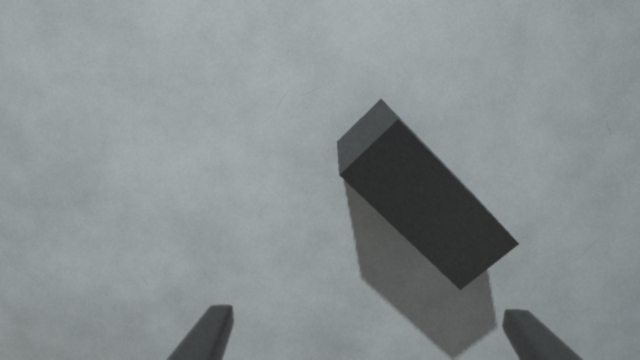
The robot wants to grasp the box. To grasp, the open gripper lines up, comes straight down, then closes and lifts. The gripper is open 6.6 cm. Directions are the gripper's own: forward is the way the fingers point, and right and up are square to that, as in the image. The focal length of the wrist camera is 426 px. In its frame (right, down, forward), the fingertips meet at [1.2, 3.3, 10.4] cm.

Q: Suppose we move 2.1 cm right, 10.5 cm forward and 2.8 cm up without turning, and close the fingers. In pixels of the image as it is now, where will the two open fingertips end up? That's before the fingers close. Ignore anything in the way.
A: [323, 123] and [468, 124]

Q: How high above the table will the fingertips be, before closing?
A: 6.8 cm

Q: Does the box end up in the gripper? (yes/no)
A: no

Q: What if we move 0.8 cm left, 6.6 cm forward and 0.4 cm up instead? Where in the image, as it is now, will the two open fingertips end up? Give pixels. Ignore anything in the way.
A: [247, 201] and [416, 203]

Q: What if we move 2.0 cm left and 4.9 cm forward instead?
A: [206, 229] and [392, 231]
